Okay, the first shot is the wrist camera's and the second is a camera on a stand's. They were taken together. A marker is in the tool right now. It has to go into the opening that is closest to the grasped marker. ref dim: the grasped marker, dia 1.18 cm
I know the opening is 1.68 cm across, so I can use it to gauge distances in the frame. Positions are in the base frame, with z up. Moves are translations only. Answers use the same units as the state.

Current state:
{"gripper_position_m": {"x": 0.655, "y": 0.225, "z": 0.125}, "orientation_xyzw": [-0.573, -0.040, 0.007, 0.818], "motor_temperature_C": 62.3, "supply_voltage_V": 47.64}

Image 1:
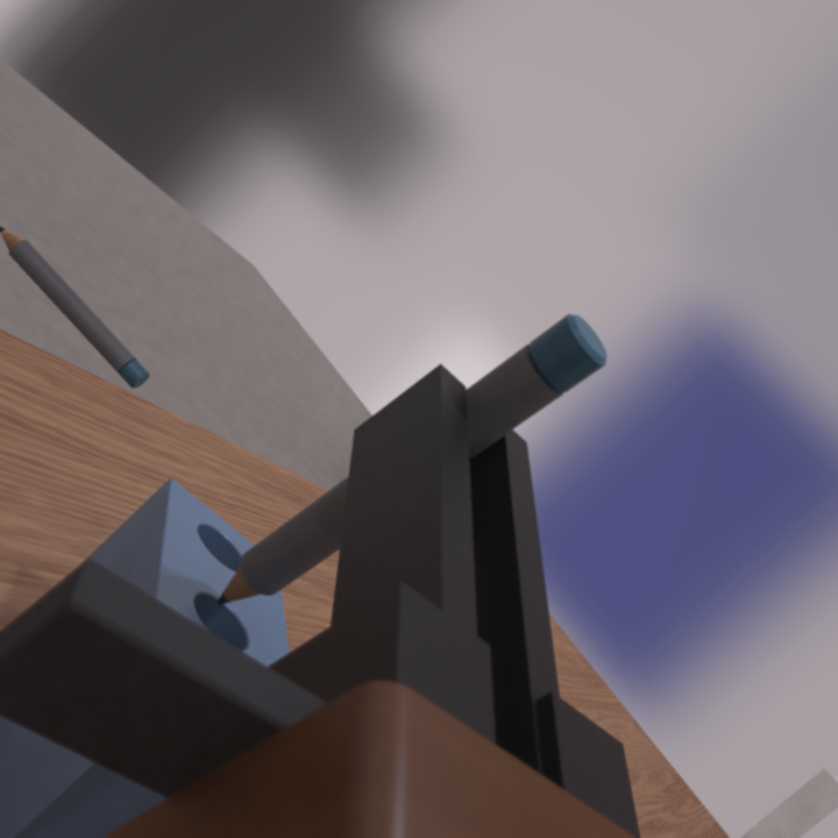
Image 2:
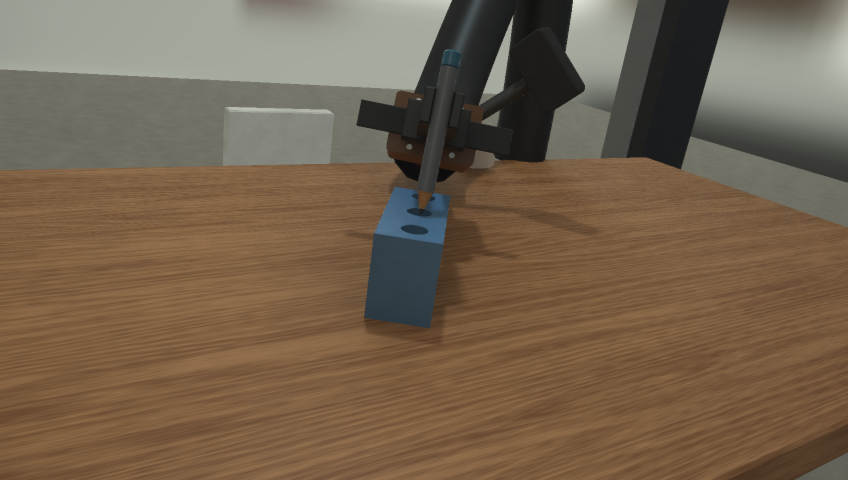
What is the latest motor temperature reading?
62.3 C
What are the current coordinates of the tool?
{"x": 0.655, "y": 0.225, "z": 0.125}
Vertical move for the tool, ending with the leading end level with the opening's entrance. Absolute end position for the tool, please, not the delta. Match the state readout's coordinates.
{"x": 0.655, "y": 0.225, "z": 0.125}
